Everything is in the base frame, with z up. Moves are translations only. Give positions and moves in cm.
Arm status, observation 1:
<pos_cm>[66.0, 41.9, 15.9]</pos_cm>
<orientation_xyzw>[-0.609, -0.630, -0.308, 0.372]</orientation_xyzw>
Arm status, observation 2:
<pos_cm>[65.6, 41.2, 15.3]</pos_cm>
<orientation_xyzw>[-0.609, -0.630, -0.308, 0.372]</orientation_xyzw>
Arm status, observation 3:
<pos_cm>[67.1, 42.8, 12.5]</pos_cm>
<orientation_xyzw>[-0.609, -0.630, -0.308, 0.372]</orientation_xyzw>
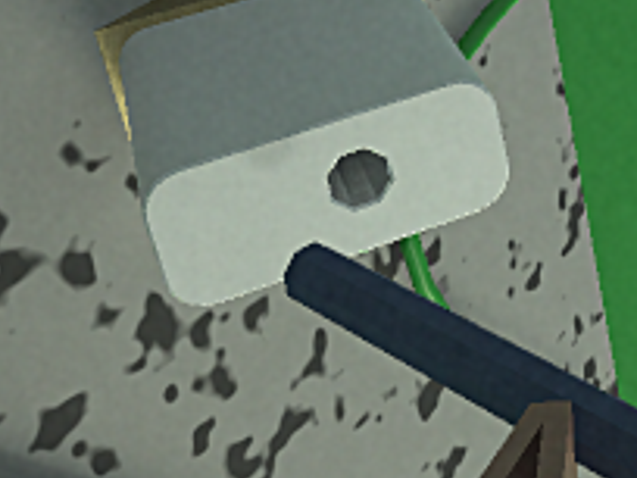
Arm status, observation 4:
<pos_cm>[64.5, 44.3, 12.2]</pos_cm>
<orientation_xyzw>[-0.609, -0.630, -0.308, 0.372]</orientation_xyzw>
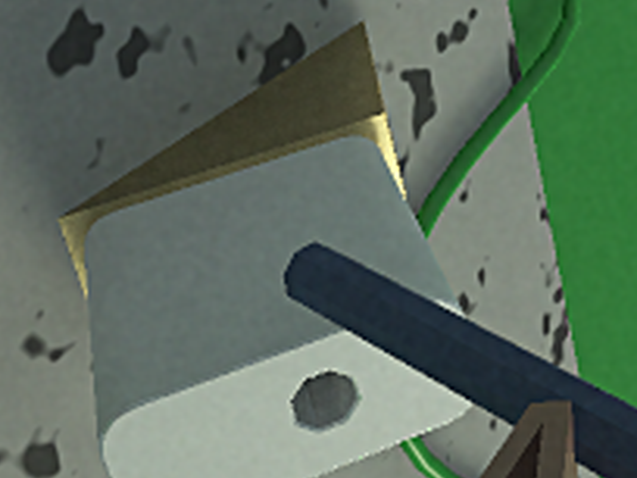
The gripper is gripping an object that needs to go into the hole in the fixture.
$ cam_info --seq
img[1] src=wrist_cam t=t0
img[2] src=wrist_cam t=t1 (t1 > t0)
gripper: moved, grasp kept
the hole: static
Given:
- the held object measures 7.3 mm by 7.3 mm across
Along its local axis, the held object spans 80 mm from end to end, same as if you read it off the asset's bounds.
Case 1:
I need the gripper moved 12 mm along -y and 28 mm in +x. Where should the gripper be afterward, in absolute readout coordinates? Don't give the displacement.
[67.3, 43.1, 12.2]
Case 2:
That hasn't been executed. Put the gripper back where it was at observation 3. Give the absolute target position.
[67.1, 42.8, 12.5]
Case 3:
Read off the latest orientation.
[-0.609, -0.630, -0.308, 0.372]
